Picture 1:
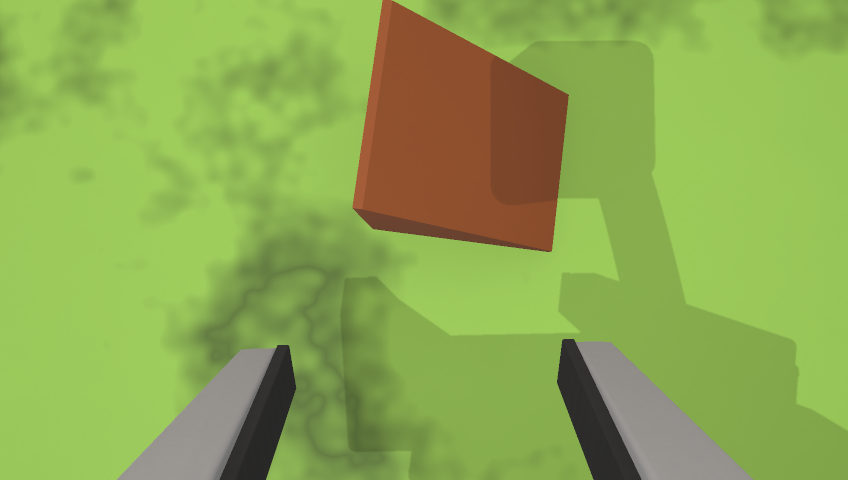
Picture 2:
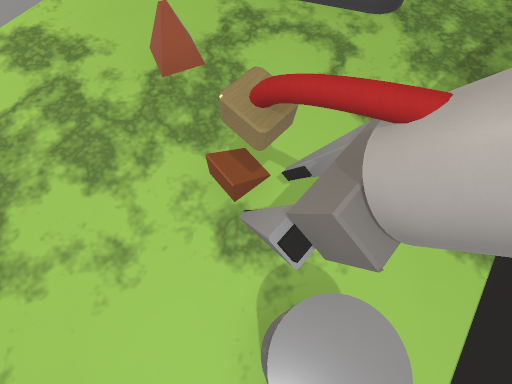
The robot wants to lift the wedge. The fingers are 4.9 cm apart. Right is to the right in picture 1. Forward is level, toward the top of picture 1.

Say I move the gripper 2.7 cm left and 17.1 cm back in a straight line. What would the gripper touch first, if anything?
The can
